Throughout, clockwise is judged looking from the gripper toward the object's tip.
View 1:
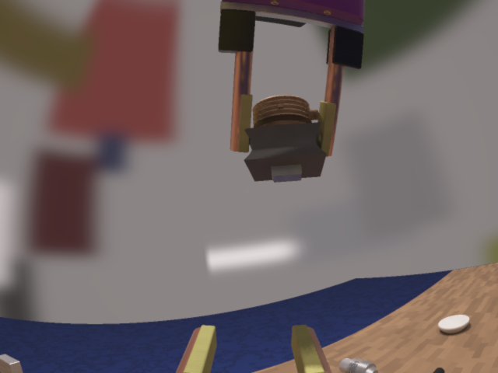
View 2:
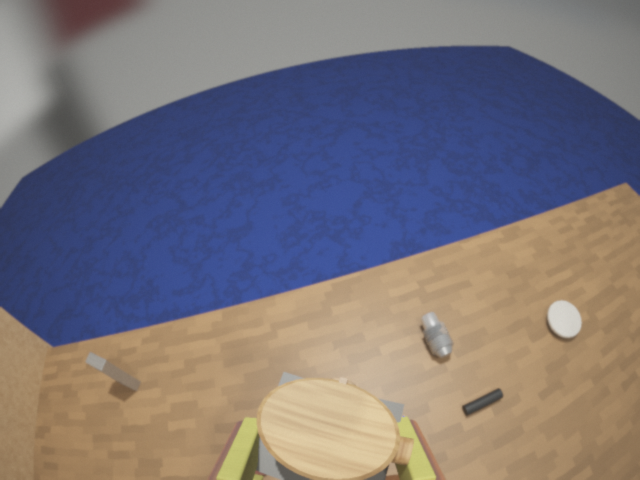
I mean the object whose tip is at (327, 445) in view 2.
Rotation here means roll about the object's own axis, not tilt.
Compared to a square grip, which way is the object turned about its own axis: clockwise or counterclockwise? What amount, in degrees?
18° clockwise
